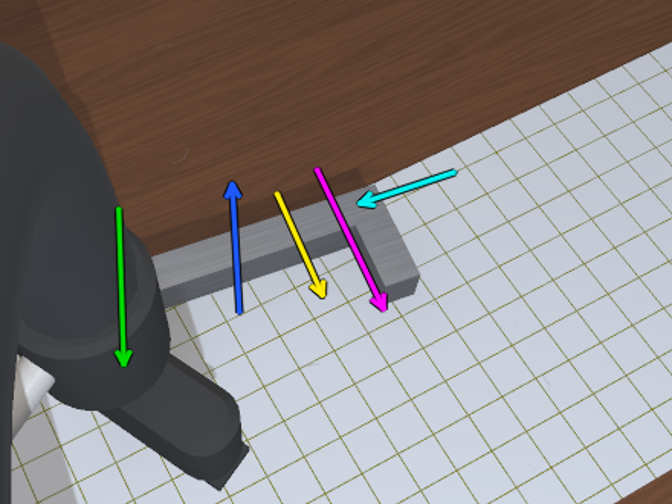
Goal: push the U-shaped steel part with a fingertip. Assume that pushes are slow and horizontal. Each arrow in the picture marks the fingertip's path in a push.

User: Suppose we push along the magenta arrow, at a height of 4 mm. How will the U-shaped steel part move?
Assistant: It slides, and turns clockwise by about 35° (seen from above).
